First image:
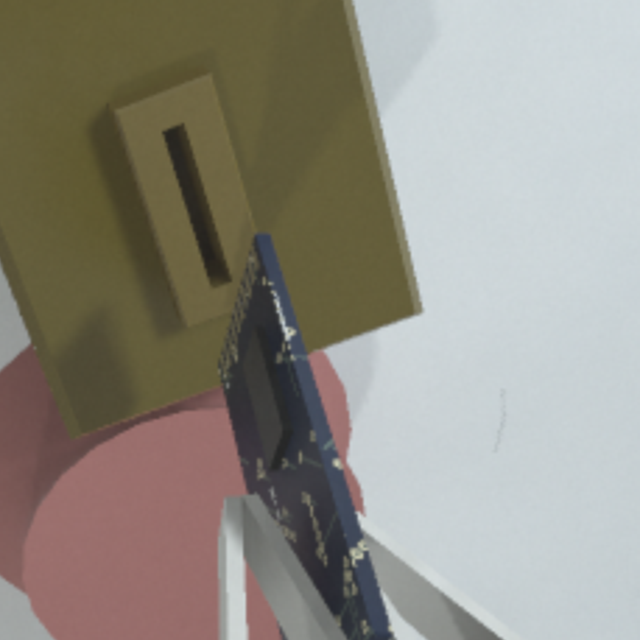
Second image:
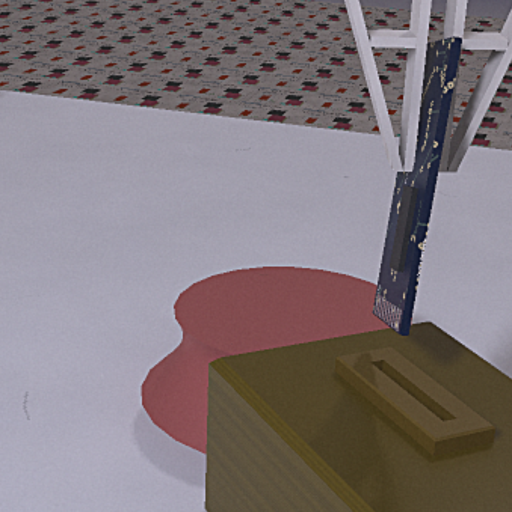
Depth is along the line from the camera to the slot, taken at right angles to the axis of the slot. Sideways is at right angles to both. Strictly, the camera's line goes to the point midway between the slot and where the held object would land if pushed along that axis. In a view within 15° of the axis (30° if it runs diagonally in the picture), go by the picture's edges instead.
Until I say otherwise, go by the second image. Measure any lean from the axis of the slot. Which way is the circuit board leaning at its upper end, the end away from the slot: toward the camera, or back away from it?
Back away from it
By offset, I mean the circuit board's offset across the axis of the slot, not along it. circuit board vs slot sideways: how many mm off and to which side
5.0 mm, left
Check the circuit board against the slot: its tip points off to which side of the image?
Left
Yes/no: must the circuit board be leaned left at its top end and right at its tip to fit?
yes
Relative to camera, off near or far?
Far
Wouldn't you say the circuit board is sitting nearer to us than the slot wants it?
No
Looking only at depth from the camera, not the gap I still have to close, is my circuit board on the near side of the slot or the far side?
It's on the far side.
